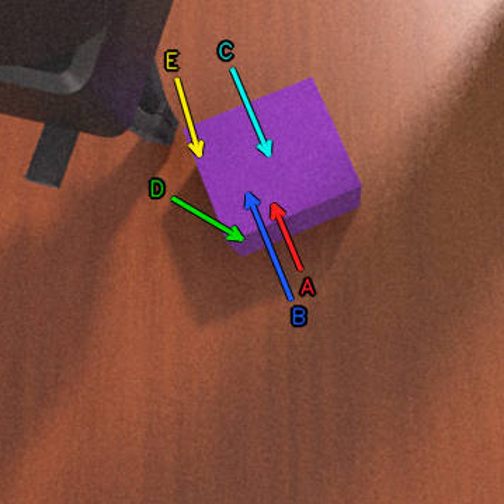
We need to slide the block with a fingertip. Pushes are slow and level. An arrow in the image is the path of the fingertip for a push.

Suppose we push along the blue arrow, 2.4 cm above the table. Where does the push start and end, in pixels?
From (290, 298) to (248, 194)

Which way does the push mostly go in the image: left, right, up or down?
up

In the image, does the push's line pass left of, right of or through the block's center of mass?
Left of it

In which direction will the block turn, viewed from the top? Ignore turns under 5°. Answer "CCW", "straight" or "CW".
CW
